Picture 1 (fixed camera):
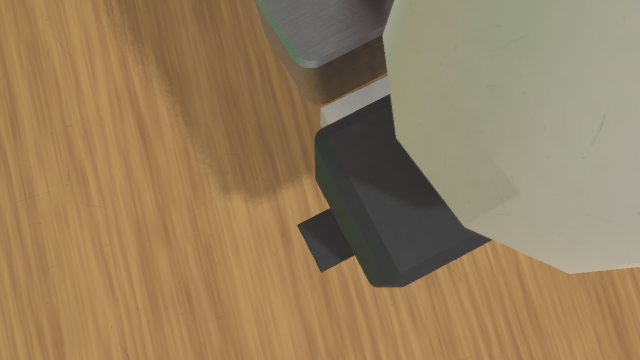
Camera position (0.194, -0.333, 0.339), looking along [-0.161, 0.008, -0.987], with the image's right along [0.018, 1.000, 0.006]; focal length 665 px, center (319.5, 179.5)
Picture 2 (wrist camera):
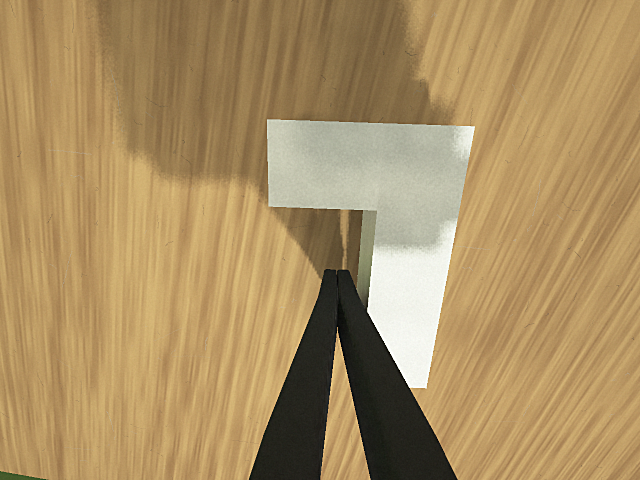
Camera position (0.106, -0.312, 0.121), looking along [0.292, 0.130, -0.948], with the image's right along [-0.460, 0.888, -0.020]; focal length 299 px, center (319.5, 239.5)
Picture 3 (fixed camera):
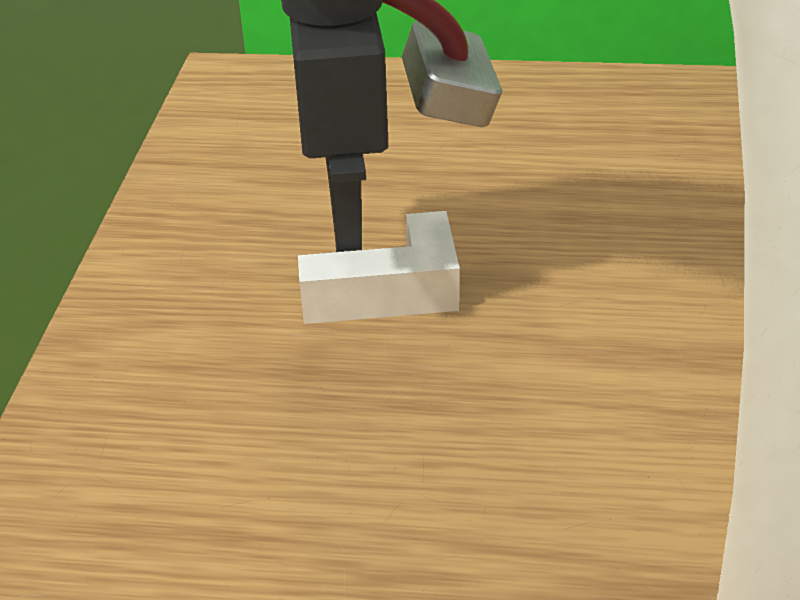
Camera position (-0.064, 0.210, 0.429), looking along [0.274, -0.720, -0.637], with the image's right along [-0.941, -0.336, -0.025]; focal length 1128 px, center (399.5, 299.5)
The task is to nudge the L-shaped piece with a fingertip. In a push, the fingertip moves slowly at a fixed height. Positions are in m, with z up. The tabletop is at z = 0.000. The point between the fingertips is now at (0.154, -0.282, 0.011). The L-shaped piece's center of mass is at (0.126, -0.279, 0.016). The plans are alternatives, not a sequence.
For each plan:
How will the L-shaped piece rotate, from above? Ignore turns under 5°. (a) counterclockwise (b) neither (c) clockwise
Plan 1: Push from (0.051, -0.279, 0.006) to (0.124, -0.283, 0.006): b
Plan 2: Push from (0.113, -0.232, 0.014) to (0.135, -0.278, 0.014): c
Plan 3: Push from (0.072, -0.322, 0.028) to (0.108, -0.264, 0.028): c
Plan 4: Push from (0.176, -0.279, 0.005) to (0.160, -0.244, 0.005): a
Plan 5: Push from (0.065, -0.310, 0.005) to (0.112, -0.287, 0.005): b
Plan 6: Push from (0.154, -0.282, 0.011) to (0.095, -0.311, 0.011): c
